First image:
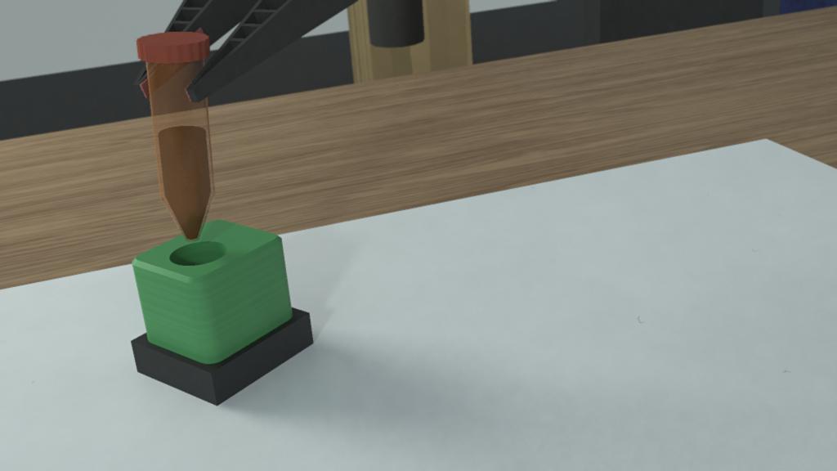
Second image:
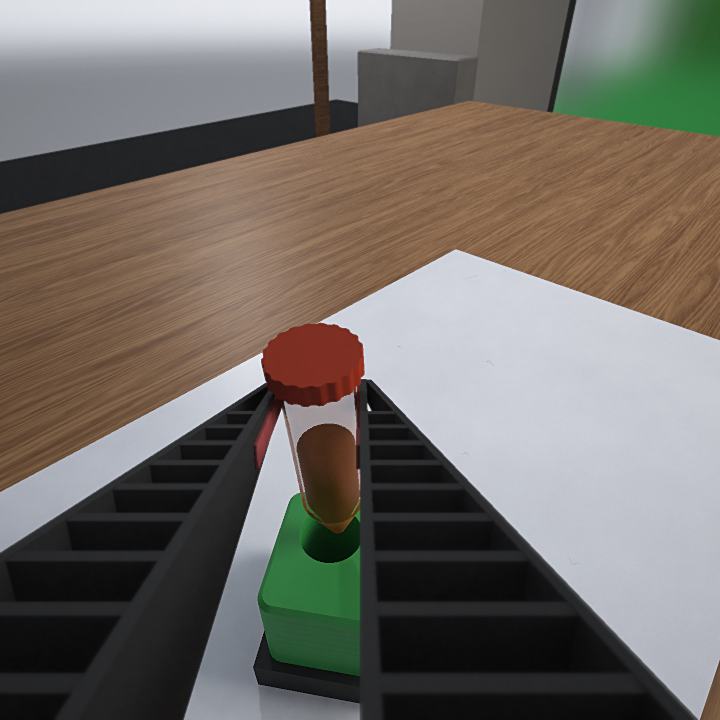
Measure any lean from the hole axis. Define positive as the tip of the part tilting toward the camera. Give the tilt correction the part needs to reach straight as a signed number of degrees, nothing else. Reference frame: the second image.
3

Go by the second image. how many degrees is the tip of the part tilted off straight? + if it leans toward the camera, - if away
-3°

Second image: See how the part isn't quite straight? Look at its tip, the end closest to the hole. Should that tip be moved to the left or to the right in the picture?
Left

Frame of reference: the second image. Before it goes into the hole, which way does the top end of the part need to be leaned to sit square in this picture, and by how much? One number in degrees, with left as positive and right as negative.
-3°

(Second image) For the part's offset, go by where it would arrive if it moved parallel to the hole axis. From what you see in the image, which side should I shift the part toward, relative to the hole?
The left

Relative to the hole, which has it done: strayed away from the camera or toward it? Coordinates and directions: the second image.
toward
